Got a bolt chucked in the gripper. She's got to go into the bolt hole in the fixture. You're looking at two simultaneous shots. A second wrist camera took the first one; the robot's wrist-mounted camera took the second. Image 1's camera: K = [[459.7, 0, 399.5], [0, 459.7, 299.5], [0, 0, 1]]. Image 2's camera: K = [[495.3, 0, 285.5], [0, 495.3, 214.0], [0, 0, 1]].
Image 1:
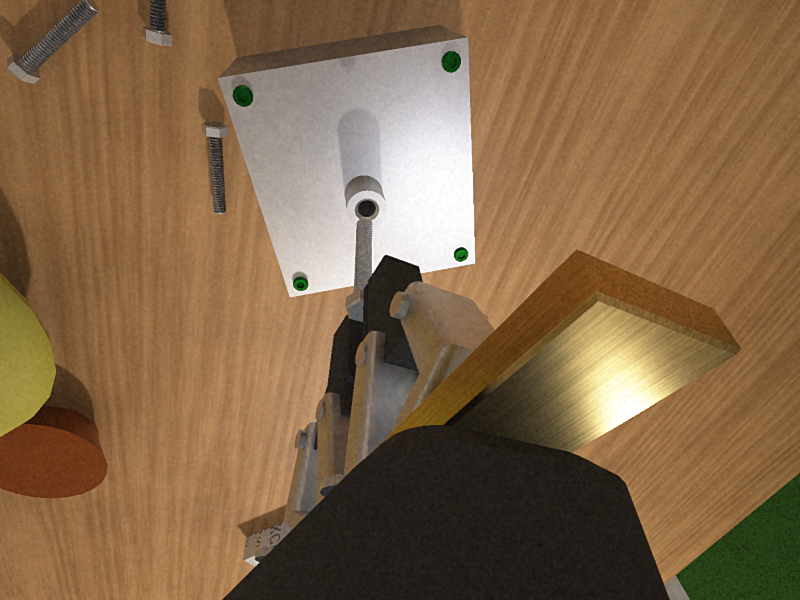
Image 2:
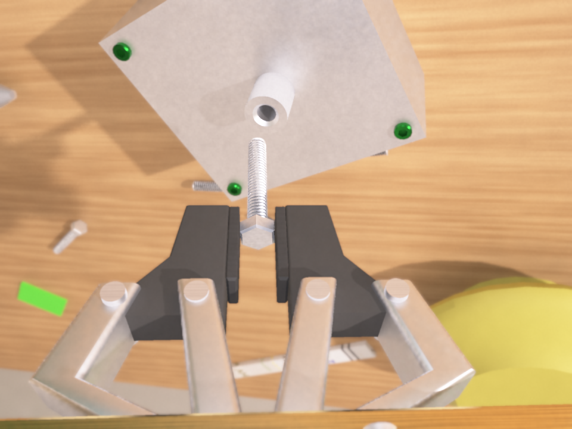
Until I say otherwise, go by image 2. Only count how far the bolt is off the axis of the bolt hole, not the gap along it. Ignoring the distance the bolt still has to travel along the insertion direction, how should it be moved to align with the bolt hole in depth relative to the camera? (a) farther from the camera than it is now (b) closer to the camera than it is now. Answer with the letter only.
b
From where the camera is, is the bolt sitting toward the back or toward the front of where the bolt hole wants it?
back
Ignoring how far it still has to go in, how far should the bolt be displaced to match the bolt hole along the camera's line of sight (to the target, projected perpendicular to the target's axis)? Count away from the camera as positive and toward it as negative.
-2 mm
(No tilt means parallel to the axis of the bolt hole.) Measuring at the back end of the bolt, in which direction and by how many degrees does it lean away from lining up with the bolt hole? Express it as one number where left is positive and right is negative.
-12°
